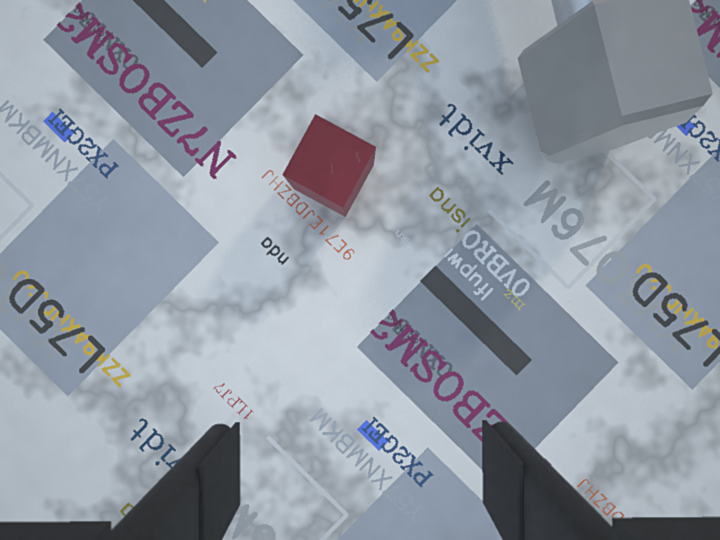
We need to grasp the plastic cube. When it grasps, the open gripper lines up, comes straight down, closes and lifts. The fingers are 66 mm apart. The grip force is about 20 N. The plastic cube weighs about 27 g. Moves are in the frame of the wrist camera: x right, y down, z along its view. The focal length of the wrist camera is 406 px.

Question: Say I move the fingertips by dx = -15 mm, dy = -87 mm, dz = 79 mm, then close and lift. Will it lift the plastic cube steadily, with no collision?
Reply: Yes

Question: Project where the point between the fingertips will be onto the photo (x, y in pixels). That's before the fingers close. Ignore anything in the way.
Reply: (329, 196)

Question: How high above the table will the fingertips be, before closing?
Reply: 23 mm
